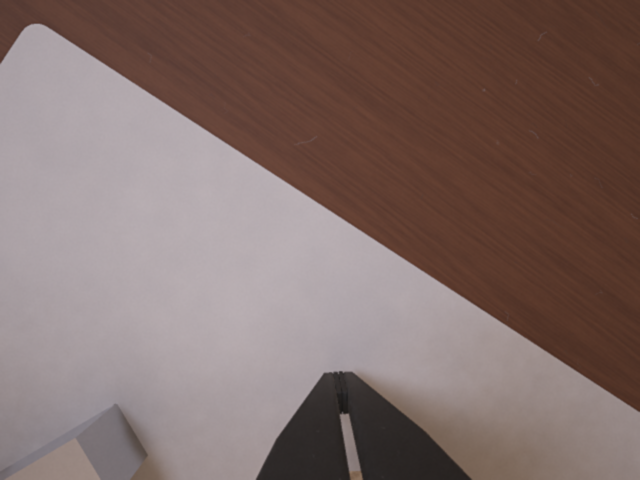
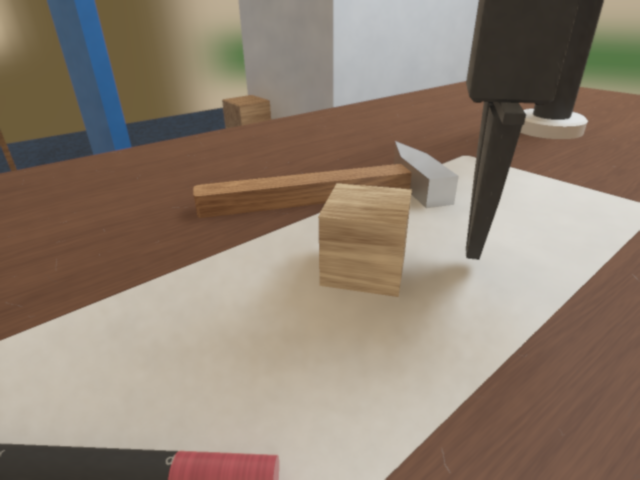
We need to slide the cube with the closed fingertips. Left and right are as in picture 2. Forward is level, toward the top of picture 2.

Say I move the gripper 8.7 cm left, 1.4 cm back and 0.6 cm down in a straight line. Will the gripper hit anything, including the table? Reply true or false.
true
